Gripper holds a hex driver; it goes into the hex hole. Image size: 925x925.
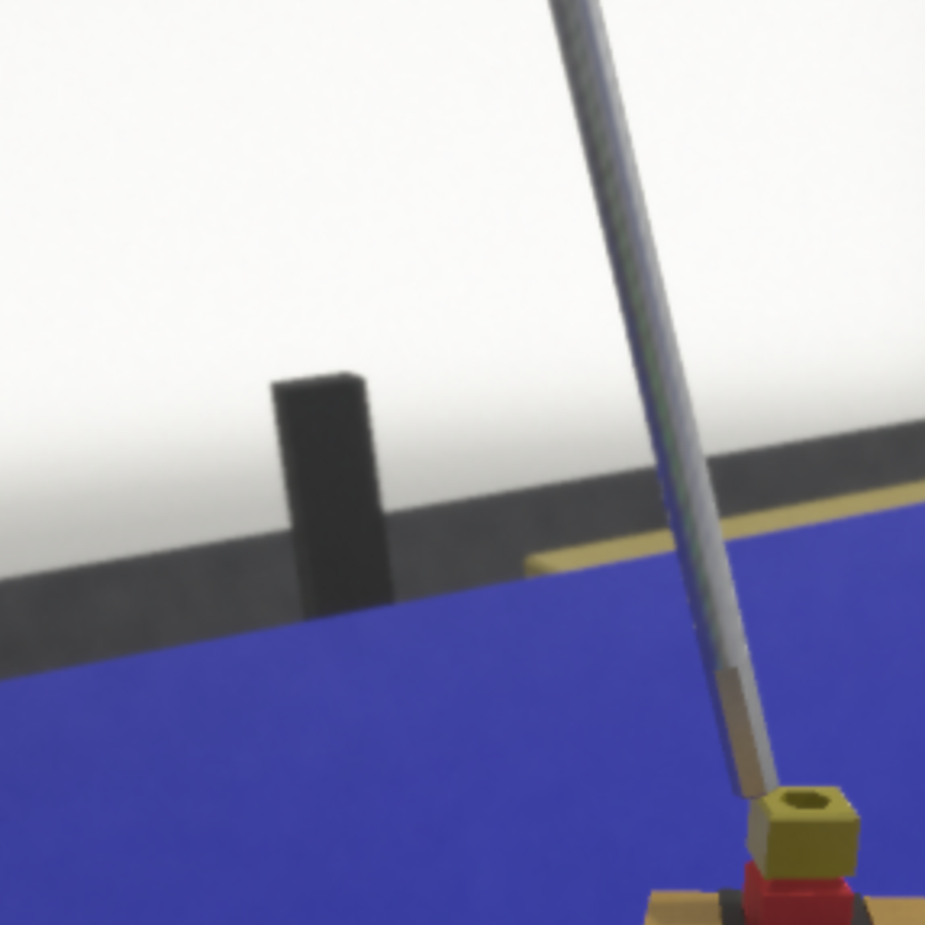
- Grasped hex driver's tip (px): x=756, y=793
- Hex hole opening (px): x=805, y=799
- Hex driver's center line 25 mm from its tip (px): x=680, y=461
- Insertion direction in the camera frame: [-0.04, 0.92, 0.39]
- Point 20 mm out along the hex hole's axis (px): x=825, y=546
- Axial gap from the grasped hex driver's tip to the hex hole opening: 2.4 mm
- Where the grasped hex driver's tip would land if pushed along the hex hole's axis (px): x=754, y=823
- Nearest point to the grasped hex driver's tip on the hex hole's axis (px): x=807, y=770
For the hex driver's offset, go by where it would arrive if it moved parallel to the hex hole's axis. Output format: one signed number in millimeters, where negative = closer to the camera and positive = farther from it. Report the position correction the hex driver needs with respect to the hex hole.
5.9
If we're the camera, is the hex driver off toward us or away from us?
toward us
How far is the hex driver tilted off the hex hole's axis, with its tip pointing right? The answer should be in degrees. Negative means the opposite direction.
+17
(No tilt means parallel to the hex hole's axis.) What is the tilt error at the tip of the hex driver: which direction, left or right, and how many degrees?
Right, 17°
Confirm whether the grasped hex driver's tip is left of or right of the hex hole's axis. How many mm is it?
3.7 mm left
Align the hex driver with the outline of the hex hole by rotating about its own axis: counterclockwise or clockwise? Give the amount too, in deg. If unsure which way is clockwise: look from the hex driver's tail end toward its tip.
Unclear from this view: probably between 2 degrees counterclockwise and 34 degrees counterclockwise. I'd look again from closer, or from another side.
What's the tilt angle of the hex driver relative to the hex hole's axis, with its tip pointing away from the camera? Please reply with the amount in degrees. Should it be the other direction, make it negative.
-5
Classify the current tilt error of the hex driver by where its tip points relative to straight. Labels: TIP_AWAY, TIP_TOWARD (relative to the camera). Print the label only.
TIP_TOWARD
